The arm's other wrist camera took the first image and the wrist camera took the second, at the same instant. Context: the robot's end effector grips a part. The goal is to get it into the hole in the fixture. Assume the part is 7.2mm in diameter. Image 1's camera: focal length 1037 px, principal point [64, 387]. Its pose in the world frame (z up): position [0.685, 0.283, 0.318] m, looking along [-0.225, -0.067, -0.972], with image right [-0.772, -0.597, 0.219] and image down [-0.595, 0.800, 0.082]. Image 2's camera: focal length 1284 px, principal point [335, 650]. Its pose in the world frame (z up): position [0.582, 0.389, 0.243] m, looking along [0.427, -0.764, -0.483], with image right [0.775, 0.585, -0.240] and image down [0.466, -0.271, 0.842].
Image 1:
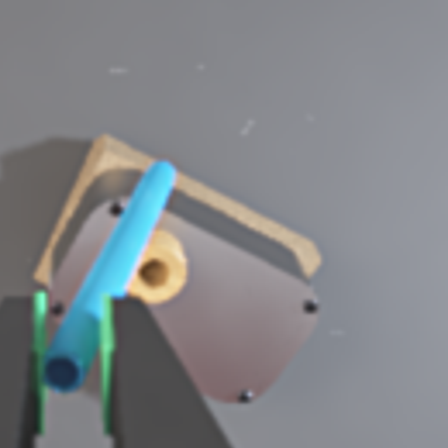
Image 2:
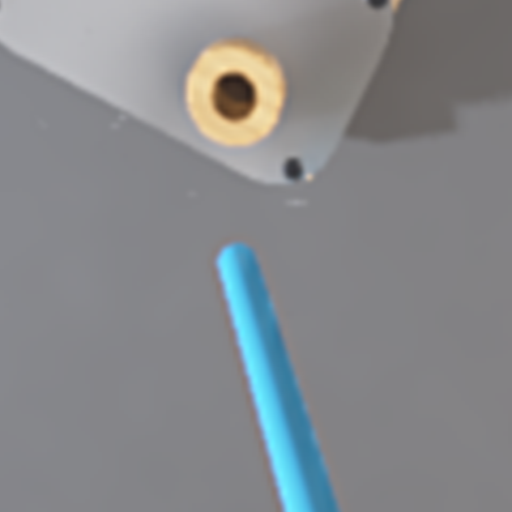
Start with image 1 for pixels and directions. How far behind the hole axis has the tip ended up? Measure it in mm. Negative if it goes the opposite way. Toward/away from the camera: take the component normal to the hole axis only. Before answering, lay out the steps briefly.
Tip at [160, 175], hole at [153, 274]
Gap along the axis ≈ 3.7 mm
Pushed straight in, it lands at [159, 170]
Its miss has a component of 101.1 px toward the viewer
Scale that way ≈ 3.51 px/mm
Offset = 101.1 / 3.51 = 28.8 mm
=> -28.8
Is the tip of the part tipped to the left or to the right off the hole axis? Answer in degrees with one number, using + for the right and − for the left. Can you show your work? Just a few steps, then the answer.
Tip at [160, 175]
50 mm back along its center line: [132, 231]
If it were straight, that would be at [176, 257]
The difference has a component of 38.6 px to the left
At about 4.74 px/mm, that's 38.6 / 4.74 = 8.1 mm
Its back end leans asin(8.1 / 50) = 9° that way, so its tip points to the right
=> 9
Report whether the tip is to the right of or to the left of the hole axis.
right
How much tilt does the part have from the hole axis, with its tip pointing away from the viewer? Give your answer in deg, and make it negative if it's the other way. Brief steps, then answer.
Tip at [160, 175]
50 mm back along its center line: [132, 231]
If it were straight, that would be at [176, 257]
The difference has a component of 31.1 px toward the viewer
At about 4.33 px/mm, that's 31.1 / 4.33 = 7.2 mm
Its back end leans asin(7.2 / 50) = 8° that way, so its tip points away from the viewer
=> 8
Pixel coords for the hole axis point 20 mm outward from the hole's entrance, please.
[158, 307]
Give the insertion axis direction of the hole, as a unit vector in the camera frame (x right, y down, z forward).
[0.01, -0.52, 0.85]
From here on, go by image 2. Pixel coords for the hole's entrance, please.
[234, 96]
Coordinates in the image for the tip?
[238, 261]
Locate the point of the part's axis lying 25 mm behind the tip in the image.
[255, 317]
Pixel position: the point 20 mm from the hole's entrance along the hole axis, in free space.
[225, 118]
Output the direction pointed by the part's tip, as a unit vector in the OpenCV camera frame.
[-0.18, -0.63, 0.76]
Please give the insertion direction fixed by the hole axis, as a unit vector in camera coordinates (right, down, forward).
[0.01, -0.55, 0.84]
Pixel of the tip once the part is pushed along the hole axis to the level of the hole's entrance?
[240, 256]
